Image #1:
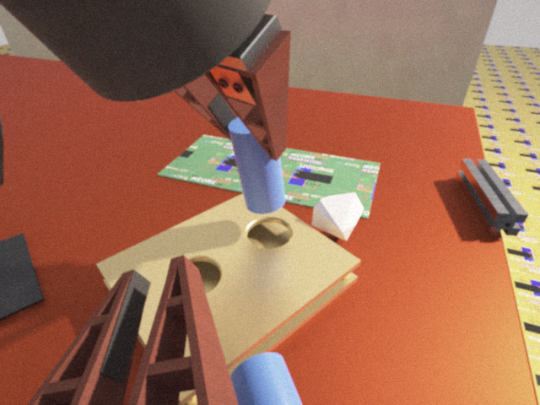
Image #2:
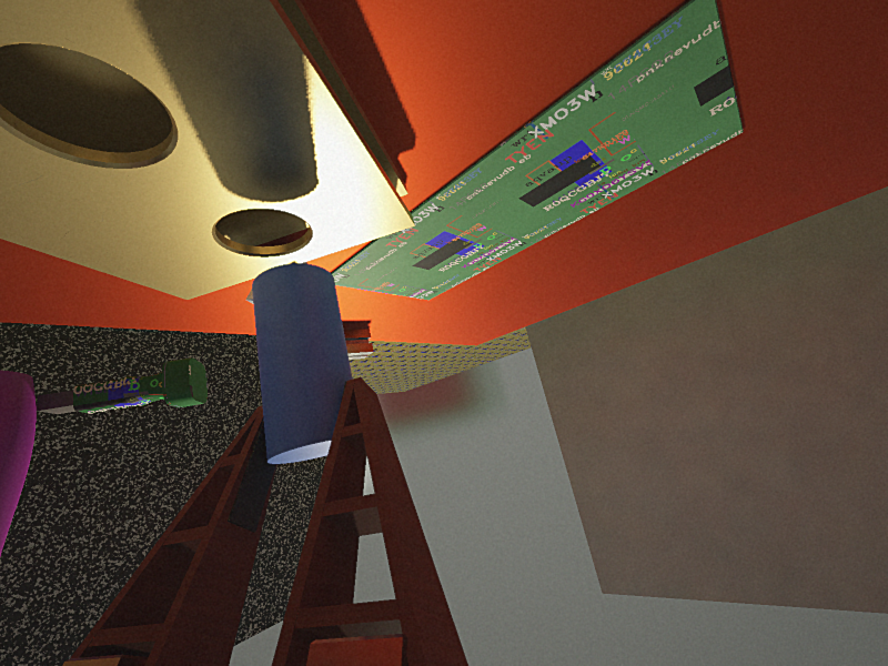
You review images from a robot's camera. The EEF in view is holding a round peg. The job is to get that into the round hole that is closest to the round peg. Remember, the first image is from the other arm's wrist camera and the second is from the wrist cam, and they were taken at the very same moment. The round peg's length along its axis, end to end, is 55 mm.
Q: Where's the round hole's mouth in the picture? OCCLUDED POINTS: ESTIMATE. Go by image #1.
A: (269, 231)
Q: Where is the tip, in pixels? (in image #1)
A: (265, 201)
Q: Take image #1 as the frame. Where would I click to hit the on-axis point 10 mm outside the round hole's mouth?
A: (268, 220)
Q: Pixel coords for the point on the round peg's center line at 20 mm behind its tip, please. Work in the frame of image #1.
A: (260, 175)
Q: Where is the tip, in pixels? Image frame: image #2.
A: (294, 285)
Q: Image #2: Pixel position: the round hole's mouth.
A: (265, 235)
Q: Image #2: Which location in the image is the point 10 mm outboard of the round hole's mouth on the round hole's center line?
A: (267, 261)
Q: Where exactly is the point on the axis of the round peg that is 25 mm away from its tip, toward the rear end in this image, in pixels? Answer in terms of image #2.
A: (304, 353)
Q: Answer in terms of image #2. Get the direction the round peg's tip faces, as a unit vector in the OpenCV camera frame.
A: [-0.26, -0.89, 0.37]
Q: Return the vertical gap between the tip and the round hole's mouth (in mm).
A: 20.1
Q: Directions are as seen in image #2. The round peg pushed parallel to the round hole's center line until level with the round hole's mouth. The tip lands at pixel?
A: (288, 233)
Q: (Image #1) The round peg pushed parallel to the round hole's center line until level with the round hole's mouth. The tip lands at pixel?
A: (265, 224)
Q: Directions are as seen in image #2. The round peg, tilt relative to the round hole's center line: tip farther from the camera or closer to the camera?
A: farther
